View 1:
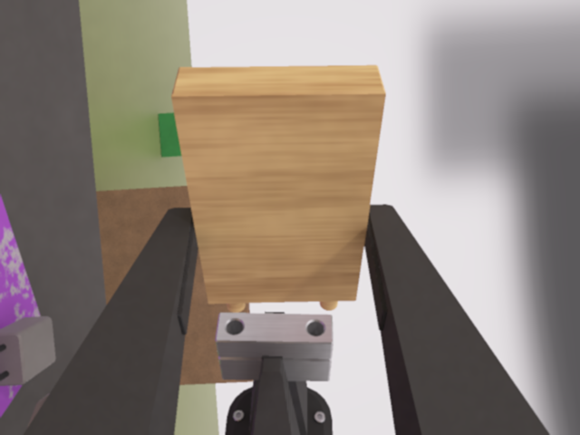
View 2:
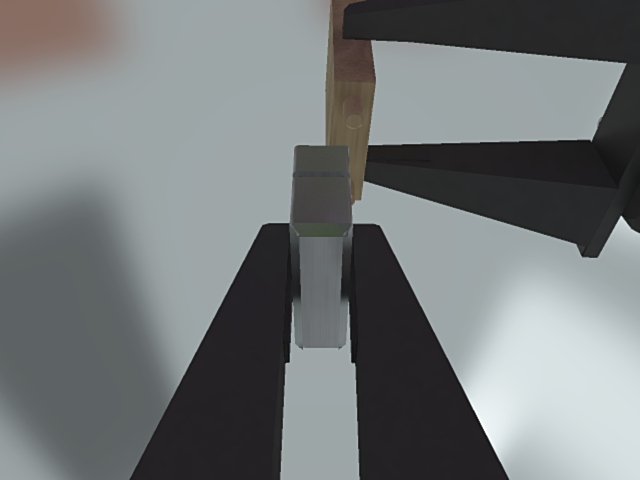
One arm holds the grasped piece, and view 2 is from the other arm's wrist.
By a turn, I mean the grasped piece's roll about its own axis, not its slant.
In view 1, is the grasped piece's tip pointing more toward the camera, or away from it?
away
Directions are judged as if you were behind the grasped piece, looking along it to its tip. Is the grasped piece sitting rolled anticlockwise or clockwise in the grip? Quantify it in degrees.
0 deg
